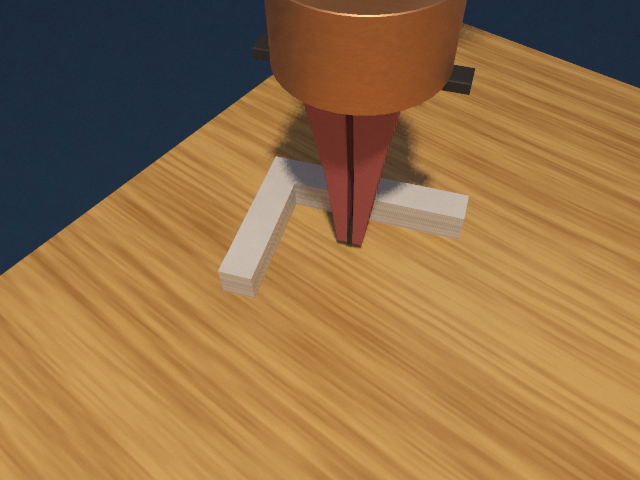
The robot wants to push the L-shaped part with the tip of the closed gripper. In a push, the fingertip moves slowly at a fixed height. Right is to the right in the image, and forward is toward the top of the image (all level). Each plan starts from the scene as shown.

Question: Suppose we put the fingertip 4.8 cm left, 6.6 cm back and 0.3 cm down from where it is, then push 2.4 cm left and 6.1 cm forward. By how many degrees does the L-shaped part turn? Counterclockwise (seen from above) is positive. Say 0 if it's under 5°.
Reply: -26

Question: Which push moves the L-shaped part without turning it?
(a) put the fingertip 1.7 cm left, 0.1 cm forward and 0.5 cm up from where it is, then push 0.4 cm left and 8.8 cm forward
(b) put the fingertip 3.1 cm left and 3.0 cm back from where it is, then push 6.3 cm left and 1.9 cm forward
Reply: (a)

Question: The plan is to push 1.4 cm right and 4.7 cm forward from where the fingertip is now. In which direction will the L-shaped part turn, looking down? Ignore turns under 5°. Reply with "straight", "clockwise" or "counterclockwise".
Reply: counterclockwise

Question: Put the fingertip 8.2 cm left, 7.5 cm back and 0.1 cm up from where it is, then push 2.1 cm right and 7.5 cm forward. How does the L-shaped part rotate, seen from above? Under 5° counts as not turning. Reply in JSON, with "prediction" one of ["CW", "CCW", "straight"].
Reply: {"prediction": "CW"}

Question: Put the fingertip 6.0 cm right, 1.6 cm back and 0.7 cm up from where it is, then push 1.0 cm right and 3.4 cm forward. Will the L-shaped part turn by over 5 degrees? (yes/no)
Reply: yes

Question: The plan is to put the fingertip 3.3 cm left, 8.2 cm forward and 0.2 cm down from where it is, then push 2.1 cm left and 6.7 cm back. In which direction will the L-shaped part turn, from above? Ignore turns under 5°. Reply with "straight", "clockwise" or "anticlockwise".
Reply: anticlockwise

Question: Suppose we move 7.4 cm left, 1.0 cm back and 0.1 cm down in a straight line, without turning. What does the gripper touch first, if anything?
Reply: The L-shaped part

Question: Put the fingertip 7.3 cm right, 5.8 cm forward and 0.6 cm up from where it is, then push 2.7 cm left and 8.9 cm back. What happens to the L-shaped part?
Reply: It slides, and turns clockwise by about 35° (seen from above).

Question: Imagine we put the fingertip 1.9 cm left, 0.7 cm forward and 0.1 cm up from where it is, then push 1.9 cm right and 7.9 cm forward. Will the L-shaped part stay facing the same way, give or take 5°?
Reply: Yes
